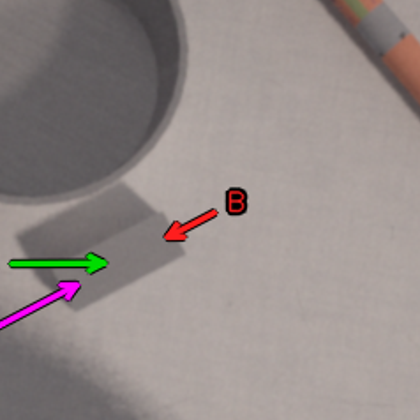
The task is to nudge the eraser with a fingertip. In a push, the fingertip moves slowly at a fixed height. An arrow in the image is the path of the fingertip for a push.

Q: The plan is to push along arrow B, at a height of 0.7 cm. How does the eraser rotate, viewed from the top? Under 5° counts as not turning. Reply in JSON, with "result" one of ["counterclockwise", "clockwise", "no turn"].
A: {"result": "no turn"}
